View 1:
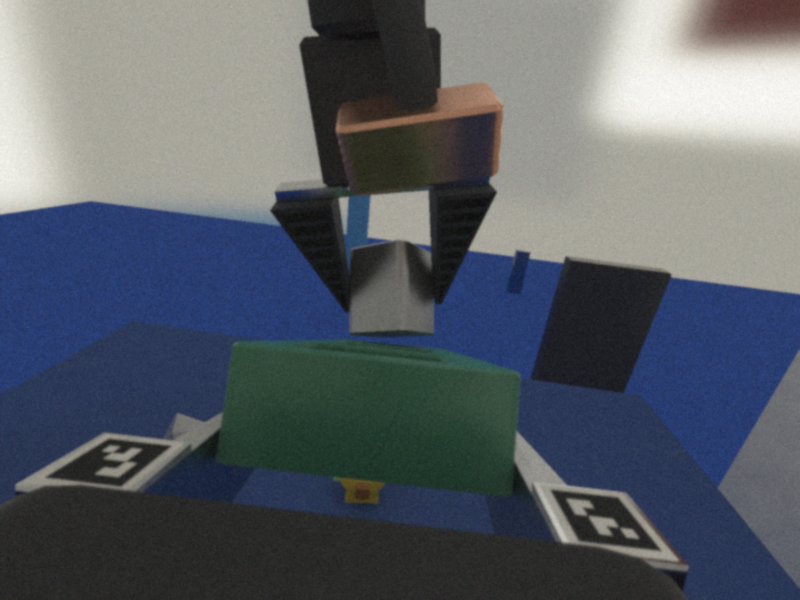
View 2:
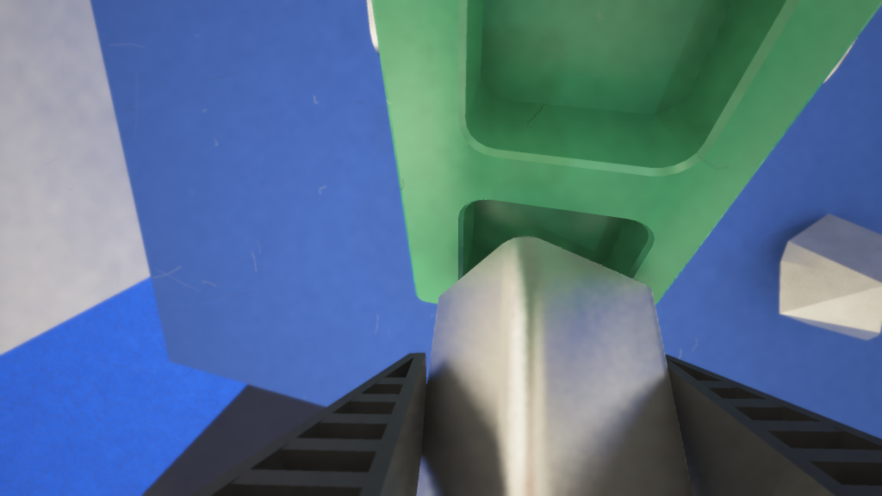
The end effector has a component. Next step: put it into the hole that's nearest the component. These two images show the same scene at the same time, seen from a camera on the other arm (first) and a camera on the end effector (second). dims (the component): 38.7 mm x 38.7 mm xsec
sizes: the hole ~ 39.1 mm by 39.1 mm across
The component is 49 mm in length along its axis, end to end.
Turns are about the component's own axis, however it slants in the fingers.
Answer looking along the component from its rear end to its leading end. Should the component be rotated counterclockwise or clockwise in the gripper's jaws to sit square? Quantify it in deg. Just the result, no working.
counterclockwise, 30.8 deg

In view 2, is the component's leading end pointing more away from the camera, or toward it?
away
